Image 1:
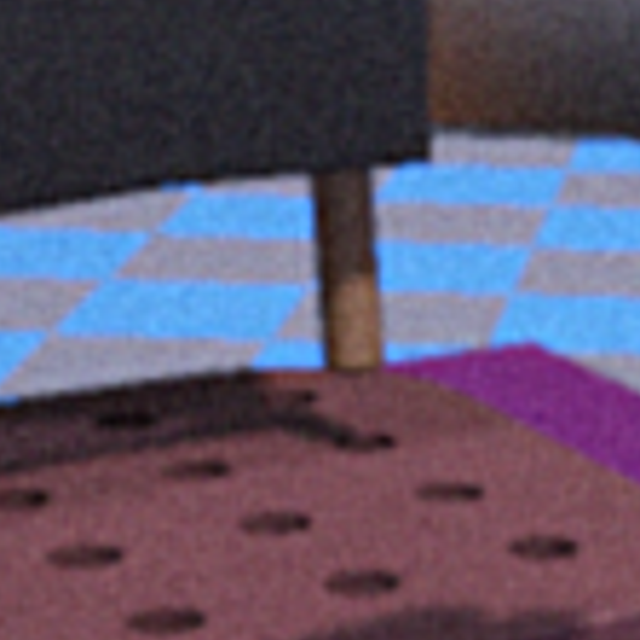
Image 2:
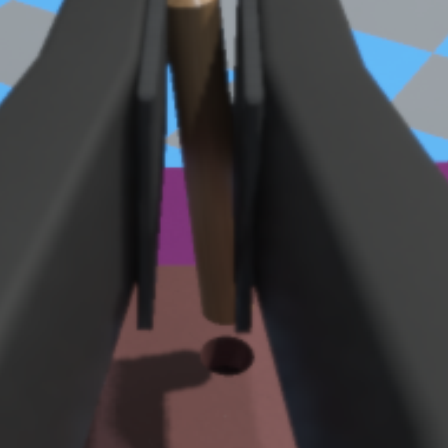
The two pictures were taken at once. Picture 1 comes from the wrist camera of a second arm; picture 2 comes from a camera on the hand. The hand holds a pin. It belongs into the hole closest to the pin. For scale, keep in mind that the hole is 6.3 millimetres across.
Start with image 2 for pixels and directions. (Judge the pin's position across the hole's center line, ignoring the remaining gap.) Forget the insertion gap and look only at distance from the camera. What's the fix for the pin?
Move it away from the camera.
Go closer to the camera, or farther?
Farther.
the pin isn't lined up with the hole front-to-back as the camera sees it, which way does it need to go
back, away from the camera
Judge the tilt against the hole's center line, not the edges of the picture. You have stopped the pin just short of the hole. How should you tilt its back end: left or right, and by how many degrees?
Right, 7°
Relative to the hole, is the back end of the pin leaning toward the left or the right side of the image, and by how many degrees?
Toward the left side, 7 degrees
